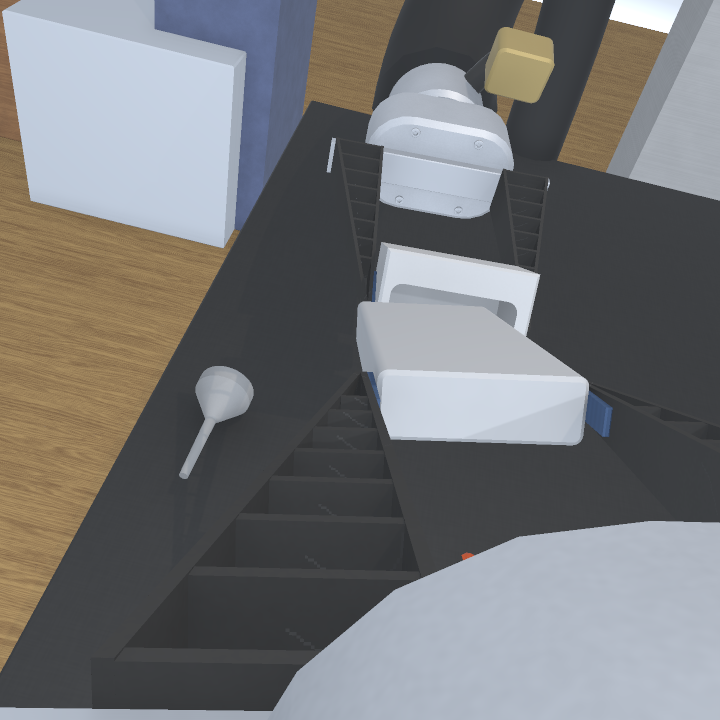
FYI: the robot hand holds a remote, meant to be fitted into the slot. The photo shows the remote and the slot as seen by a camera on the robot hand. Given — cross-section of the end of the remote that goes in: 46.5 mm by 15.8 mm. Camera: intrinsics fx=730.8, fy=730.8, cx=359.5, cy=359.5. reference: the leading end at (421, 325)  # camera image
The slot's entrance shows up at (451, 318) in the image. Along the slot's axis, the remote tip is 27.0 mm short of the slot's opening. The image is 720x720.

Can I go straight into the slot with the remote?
Not yet. Twist the remote 7.2° clockwise, as seen from its back end. Move the remote 0.0153 m right and 0.0020 m down in the image. Then slide it straight in.

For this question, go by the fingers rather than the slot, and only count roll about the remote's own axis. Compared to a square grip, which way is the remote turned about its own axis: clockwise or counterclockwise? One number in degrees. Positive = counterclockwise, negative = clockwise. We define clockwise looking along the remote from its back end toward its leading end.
0.0

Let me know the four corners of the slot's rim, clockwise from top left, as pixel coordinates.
(392, 281), (519, 303), (508, 353), (383, 332)

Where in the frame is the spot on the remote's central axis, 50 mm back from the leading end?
(443, 354)

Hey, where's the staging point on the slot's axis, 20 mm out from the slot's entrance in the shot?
(460, 327)

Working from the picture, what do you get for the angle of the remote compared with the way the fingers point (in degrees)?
0.0°

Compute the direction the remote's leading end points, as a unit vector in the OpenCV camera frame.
[-0.04, -0.22, 0.97]

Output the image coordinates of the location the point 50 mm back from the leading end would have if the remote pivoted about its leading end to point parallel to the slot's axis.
(443, 354)

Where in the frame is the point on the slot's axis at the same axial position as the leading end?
(463, 330)

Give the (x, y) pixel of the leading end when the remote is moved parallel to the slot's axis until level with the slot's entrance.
(412, 313)
